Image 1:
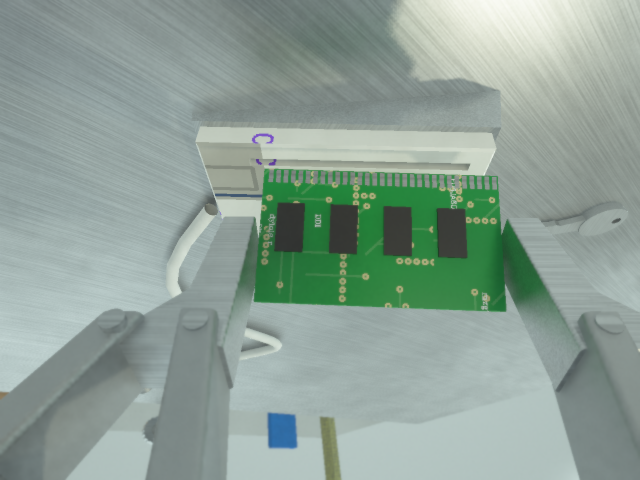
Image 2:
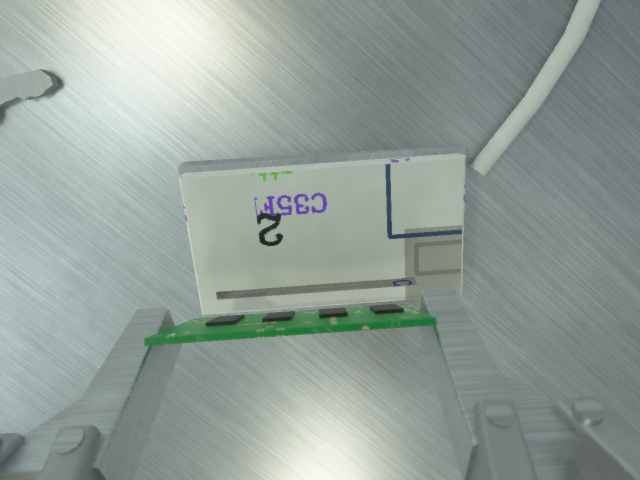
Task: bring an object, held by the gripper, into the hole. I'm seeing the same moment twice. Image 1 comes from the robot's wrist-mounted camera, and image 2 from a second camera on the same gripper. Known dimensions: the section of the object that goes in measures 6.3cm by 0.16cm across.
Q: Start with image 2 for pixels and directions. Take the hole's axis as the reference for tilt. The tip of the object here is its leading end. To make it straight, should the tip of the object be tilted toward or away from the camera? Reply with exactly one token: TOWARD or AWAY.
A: TOWARD
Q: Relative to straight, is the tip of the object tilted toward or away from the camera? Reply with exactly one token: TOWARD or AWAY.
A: AWAY
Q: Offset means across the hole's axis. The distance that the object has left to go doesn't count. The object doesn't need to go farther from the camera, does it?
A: No, it doesn't.
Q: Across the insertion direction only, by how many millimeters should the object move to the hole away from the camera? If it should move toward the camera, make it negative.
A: -5.0 mm
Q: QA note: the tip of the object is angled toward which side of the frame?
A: Right
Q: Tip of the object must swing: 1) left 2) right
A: 1
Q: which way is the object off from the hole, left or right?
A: left
